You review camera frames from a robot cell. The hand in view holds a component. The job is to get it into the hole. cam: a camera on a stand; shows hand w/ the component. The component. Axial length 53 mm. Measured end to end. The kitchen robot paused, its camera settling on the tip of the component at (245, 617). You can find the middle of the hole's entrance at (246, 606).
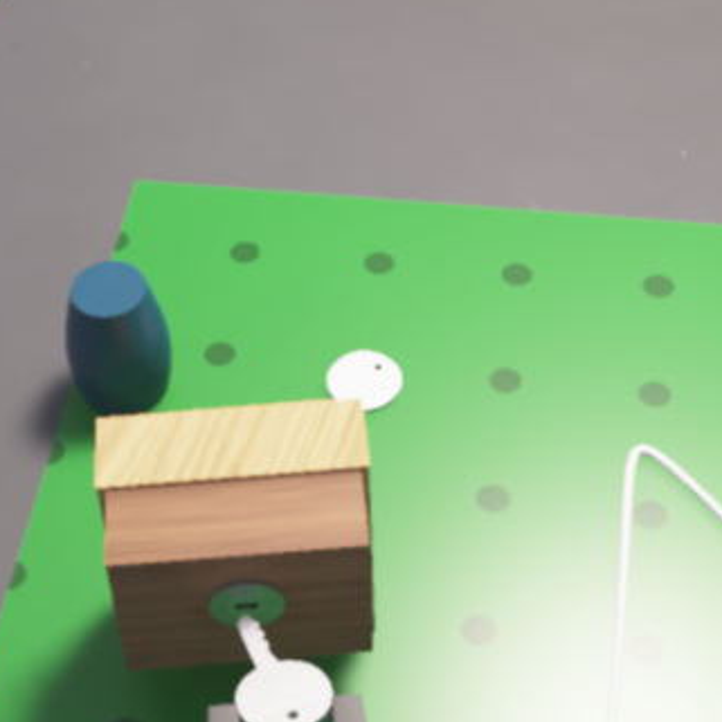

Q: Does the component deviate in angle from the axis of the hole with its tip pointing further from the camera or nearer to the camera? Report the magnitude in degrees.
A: Further, 16°
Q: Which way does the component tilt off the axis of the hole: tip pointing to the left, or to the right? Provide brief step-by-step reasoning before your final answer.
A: Tip at (245, 617)
30 mm back along its center line: (275, 680)
If it were straight, that would be at (250, 702)
The difference has a component of 26.2 px to the right
At about 3.32 px/mm, that's 26.2 / 3.32 = 7.9 mm
Its rear end leans asin(7.9 / 30) = 15° that way, so its tip points to the left
Answer: Left
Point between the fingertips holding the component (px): (285, 708)
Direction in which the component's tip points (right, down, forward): [-0.29, -0.44, 0.85]
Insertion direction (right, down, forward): [-0.04, -0.70, 0.71]
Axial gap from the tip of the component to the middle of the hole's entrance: 4.2 mm
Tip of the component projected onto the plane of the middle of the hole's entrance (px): (244, 606)
